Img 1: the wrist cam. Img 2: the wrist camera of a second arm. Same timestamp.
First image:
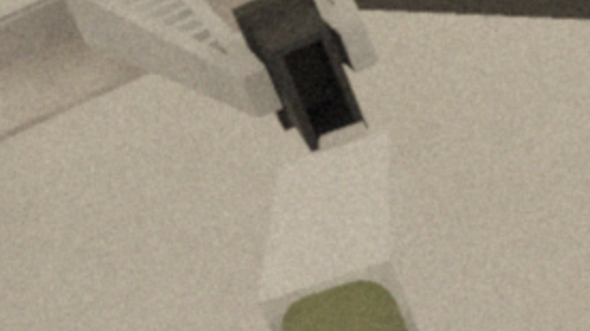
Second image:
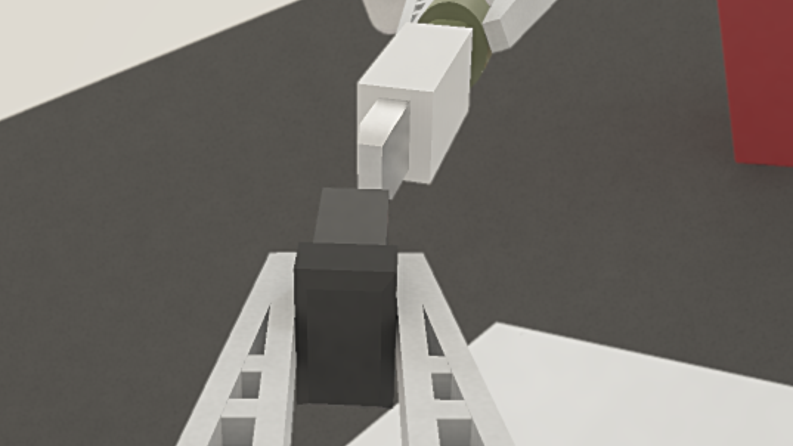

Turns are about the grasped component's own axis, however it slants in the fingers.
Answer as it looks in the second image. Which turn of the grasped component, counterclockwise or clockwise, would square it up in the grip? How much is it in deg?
22° counterclockwise
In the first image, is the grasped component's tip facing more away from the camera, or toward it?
away
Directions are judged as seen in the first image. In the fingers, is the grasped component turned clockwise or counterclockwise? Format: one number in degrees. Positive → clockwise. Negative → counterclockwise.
-22
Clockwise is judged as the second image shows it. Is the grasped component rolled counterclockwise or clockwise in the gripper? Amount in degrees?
22° clockwise
